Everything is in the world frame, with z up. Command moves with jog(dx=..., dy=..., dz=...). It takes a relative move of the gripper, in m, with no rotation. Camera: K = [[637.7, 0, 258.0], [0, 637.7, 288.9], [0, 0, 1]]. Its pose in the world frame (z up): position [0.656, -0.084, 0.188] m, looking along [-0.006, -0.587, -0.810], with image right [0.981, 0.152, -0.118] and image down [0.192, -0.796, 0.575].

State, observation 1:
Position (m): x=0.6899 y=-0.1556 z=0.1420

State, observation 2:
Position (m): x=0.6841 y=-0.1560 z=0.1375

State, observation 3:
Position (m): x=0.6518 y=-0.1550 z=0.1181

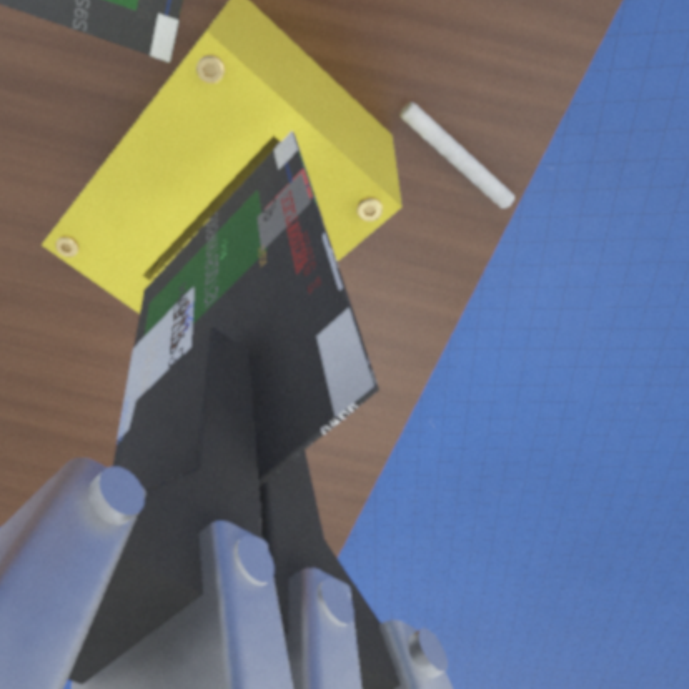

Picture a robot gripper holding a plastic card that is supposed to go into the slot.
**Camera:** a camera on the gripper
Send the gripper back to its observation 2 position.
jog(dx=0.0323, dy=-0.0010, dz=0.0194)
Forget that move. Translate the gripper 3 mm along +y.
jog(dx=0.0000, dy=0.0030, dz=0.0000)
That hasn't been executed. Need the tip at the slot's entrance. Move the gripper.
jog(dx=-0.0034, dy=-0.0065, dz=-0.0111)
